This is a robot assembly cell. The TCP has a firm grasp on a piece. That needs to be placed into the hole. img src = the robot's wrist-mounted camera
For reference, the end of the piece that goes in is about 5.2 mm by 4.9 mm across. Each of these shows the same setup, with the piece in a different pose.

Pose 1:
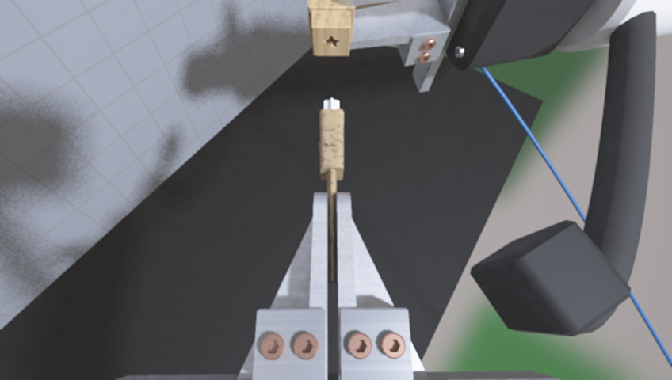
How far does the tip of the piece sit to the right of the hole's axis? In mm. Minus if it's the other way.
0.0
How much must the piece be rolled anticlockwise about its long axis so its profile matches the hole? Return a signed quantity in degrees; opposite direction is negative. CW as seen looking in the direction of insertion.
0
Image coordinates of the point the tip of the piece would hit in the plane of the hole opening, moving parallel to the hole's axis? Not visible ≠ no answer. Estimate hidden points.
[331, 42]
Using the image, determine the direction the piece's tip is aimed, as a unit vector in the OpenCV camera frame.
[-0.01, -0.94, 0.34]

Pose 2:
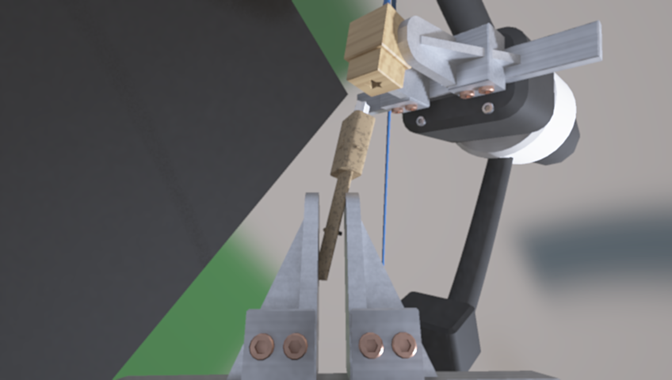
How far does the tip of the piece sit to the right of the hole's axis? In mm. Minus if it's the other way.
-3.2
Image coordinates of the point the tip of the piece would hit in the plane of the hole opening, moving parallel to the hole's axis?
[365, 82]
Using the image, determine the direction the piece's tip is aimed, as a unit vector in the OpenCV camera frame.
[0.23, -0.91, 0.34]

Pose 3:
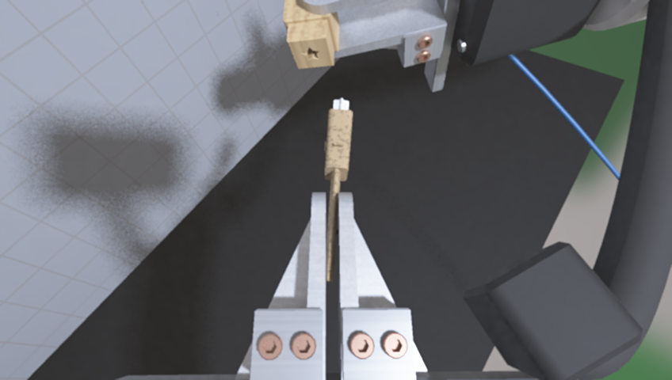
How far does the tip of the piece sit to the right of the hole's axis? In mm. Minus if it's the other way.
+11.4
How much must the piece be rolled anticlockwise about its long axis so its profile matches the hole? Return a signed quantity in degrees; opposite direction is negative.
+12
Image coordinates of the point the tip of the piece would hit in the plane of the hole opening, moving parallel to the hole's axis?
[341, 58]
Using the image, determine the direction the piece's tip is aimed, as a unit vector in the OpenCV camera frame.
[0.07, -0.94, 0.34]
